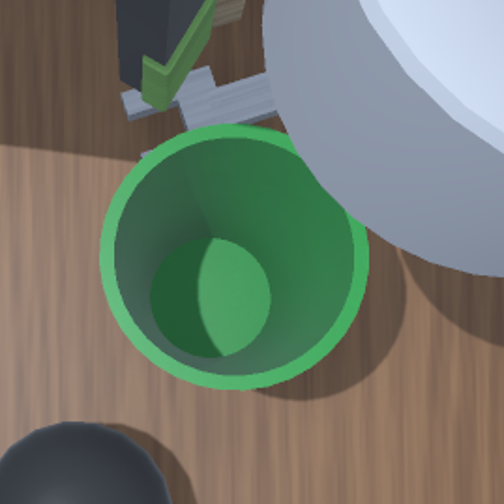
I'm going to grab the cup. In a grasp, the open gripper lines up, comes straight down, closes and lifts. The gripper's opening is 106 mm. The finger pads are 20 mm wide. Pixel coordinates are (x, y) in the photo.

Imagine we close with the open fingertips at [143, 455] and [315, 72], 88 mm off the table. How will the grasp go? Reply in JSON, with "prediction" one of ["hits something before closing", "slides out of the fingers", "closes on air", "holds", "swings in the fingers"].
{"prediction": "holds"}
